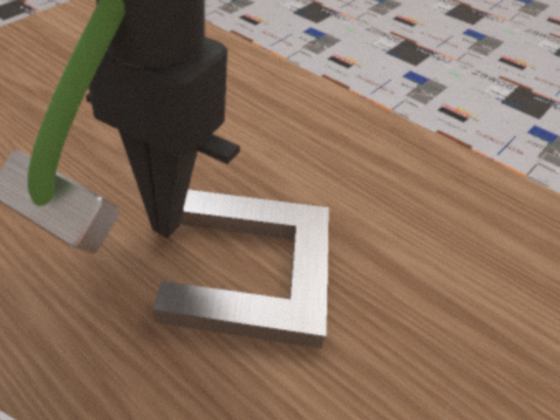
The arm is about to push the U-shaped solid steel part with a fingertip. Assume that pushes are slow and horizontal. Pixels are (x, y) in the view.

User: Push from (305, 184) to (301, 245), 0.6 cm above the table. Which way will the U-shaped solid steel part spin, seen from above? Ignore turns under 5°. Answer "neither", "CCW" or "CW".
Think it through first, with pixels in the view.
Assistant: In the view, it goes mostly down.
The center of mass is at (261, 263).
The push's line passes right of the center of mass.
Pushing down, right of the center of mass, turns it clockwise.
Answer: CW
